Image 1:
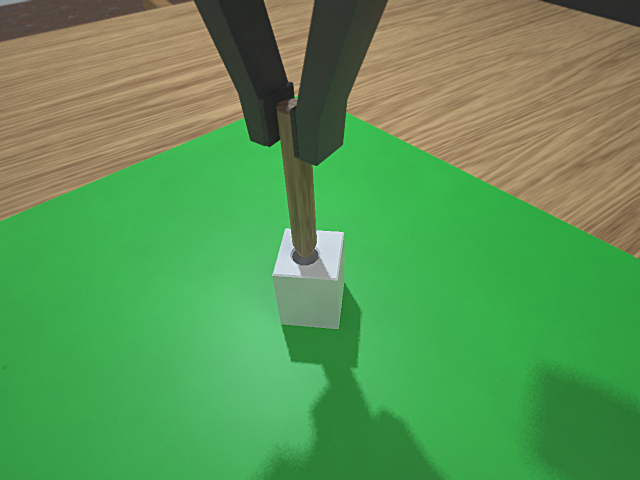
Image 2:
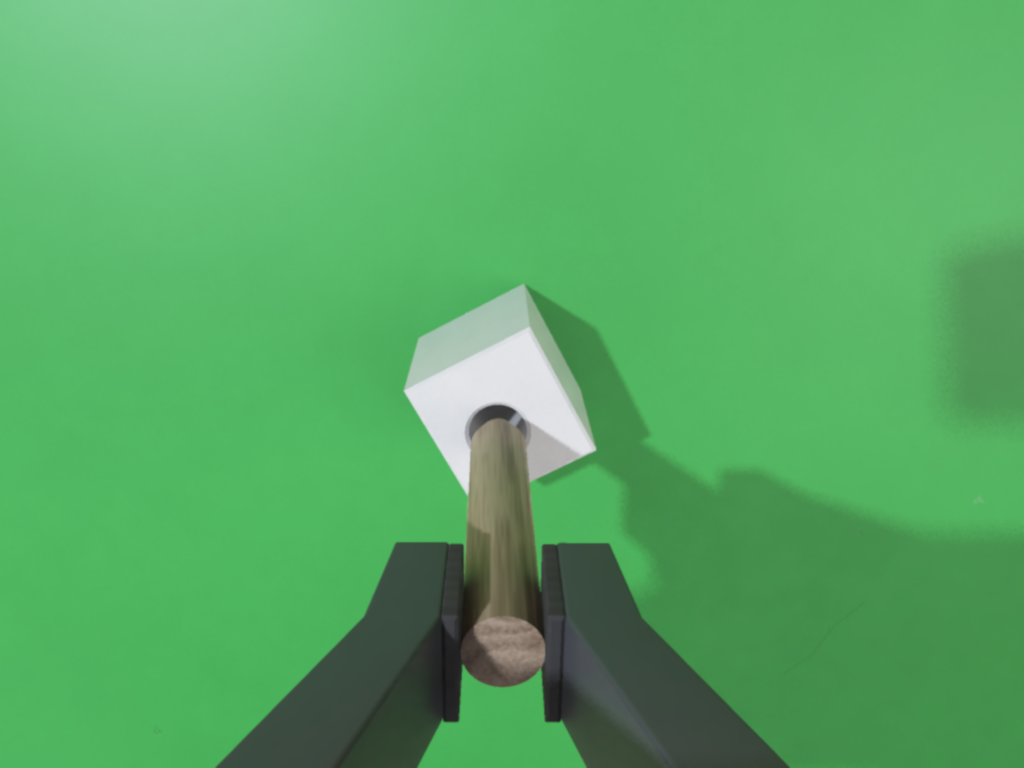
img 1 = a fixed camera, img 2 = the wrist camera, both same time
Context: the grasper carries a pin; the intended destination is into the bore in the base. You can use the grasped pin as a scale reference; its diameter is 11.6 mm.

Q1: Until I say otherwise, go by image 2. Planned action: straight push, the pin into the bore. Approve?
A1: Yes. It's lined up and straight, so push it straight in.
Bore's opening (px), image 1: x=305, y=254
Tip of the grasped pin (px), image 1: x=305, y=252
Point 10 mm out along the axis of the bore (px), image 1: x=303, y=239
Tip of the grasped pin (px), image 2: x=498, y=433
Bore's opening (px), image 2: x=497, y=433
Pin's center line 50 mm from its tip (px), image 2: x=500, y=555
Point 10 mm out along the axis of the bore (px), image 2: x=498, y=452
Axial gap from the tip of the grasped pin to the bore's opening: 1 mm
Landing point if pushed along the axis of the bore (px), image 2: x=497, y=431
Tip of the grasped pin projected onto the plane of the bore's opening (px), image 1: x=305, y=254

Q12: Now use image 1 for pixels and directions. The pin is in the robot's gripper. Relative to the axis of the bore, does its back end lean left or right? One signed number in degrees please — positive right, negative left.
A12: 0

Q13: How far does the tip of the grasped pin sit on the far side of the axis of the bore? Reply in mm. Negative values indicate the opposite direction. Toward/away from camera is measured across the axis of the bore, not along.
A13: 0
